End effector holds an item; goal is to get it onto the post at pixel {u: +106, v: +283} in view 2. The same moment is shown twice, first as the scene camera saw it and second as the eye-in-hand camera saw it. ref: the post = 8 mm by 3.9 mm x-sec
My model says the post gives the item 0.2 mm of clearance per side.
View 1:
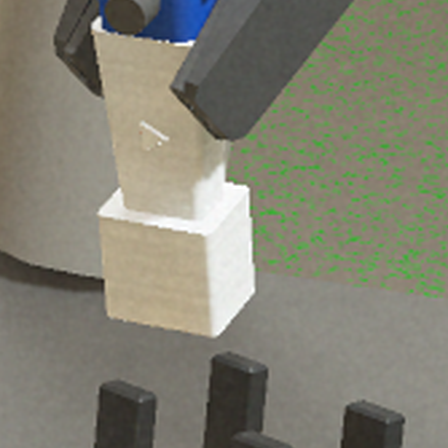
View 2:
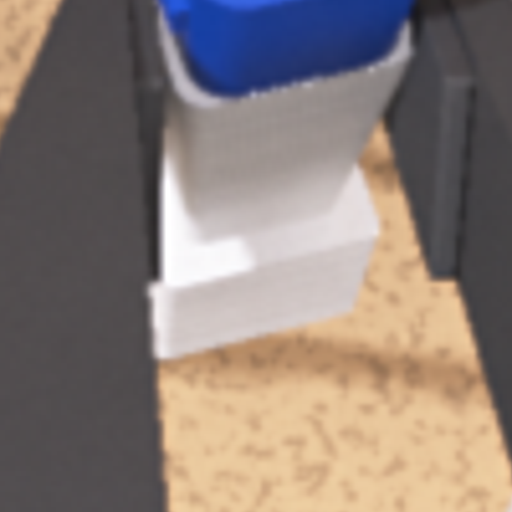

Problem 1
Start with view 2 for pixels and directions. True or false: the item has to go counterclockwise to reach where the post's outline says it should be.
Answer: False.
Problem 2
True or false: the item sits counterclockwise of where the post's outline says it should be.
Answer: True.
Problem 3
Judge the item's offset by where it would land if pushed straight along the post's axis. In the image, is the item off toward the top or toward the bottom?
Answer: Top
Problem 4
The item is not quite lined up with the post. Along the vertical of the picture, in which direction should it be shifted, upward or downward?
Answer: Downward
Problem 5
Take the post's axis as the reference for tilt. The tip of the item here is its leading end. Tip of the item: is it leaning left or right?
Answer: Right.
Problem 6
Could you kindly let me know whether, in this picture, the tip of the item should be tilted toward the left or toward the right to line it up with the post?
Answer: The tip should be tilted toward the left.
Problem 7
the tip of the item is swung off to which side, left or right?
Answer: right
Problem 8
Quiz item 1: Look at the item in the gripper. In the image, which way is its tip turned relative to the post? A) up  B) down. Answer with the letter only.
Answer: B
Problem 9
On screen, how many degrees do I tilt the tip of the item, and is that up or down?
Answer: 17°, up
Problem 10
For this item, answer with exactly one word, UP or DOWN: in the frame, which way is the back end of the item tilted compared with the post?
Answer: UP
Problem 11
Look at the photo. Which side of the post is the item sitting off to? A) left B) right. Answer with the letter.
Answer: B
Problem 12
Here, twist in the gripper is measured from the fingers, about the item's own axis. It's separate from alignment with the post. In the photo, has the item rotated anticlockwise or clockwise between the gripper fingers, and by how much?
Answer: It has rotated 14° anticlockwise between the fingers.
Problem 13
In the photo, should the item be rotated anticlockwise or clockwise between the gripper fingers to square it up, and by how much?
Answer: It should be rotated 14° clockwise between the fingers.
